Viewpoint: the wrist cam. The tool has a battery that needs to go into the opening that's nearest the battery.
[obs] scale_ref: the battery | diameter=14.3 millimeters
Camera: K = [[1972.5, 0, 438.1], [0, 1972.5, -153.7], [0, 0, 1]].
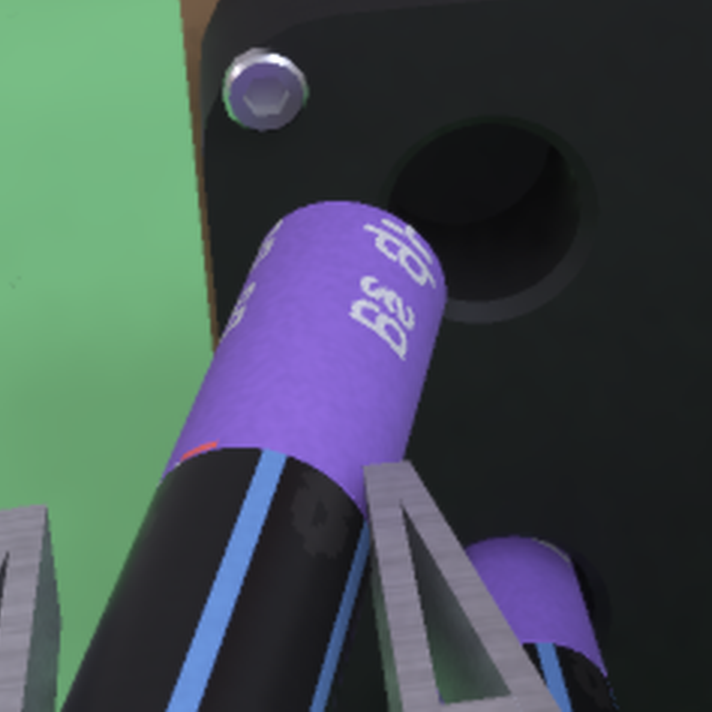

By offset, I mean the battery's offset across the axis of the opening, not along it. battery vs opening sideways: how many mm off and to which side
11 mm, left

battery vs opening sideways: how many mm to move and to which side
11 mm, right

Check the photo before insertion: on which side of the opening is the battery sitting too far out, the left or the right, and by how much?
The left, 11 mm

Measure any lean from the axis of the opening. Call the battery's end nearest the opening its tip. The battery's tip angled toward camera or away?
toward

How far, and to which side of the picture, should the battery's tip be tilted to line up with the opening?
18.2° to the left

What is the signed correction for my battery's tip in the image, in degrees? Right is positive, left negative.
-18.2°

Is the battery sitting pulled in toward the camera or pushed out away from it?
Pulled in toward the camera, 6 mm.

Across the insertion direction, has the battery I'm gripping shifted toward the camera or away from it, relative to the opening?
It has shifted toward the camera.
